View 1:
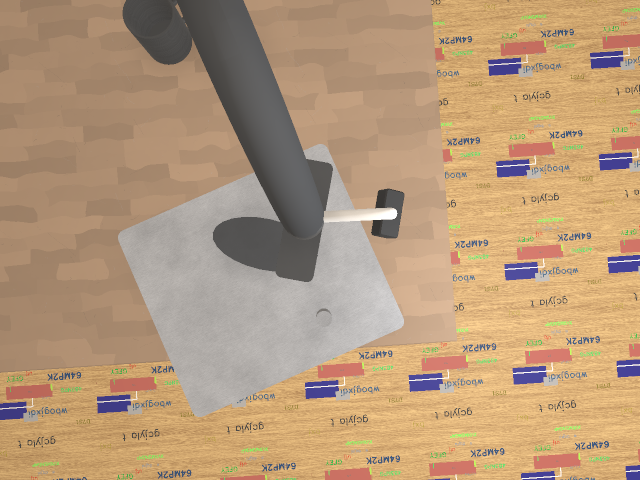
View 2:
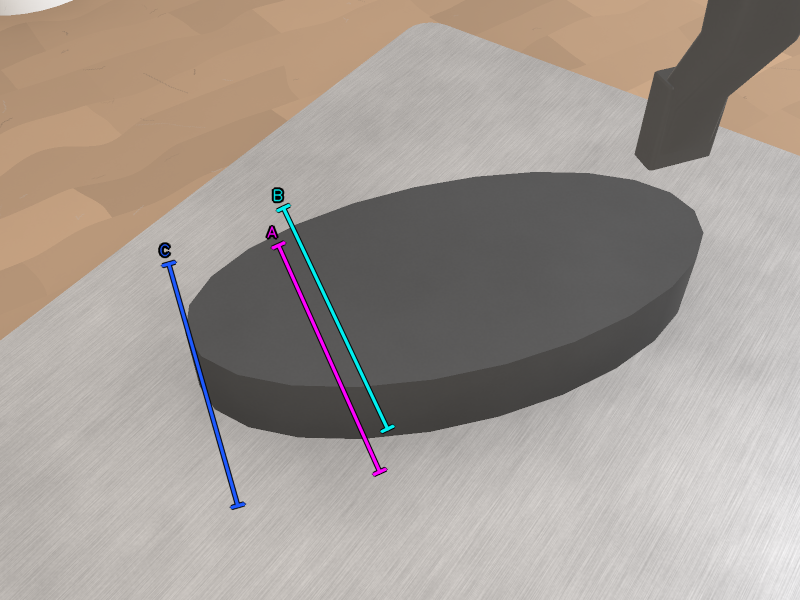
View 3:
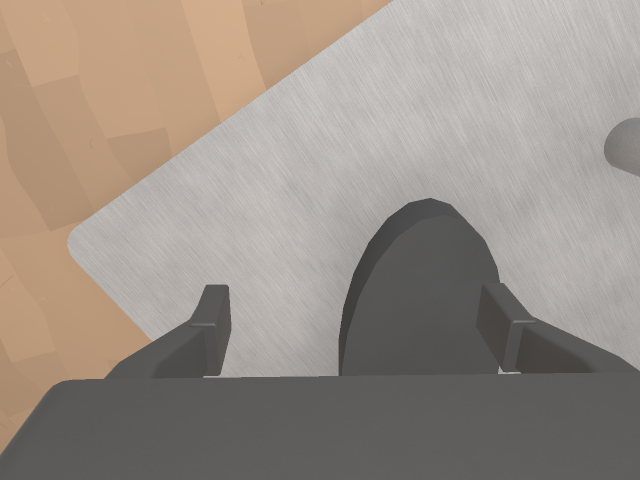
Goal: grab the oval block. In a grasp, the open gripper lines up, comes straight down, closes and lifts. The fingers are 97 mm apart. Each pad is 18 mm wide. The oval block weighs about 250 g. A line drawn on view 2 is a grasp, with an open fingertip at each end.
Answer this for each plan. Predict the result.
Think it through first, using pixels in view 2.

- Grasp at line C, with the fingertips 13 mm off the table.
Open fingertips: (168, 263) and (237, 505)
Way in: clear.
The fingers overlap it by 13 mm from their tips.
They meet a corner or a slope.
That's too steep for friction to hold.
Answer: It slips out as the fingers close.
